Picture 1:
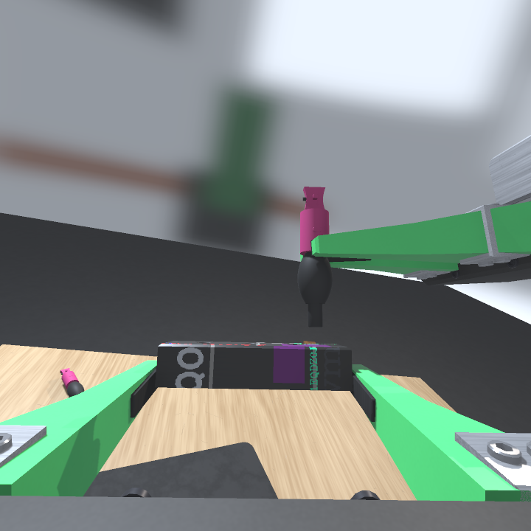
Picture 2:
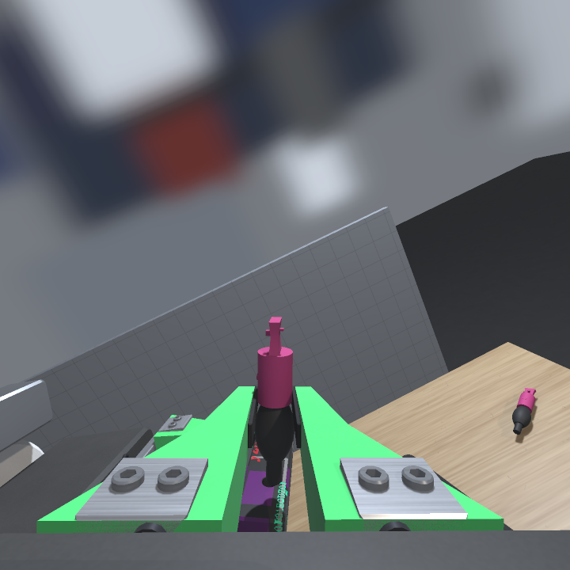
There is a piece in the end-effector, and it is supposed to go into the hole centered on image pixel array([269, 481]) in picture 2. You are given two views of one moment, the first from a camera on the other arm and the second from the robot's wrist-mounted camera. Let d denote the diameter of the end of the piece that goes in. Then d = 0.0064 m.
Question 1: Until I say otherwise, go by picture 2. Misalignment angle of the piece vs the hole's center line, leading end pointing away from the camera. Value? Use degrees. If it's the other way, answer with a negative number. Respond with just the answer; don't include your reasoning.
0

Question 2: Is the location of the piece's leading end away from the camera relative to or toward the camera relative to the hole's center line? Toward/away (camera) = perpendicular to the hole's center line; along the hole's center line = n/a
toward

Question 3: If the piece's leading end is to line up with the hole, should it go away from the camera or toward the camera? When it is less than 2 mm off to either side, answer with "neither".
away

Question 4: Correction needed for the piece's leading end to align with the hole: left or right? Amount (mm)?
1.8 mm left
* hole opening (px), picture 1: (295,344)
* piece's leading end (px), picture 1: (315,327)
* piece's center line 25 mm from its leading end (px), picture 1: (314,270)
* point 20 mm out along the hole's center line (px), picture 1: (295,297)
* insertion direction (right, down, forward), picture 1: [-0.02, 0.98, -0.18]
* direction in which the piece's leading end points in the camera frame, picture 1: [-0.02, 0.98, -0.18]
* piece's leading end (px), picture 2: (274,480)
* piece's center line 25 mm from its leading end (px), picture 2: (274,420)
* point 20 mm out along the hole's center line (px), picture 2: (270,436)
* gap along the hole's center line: 7.4 mm
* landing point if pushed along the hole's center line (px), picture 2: (273,497)
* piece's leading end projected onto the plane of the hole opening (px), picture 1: (315,344)
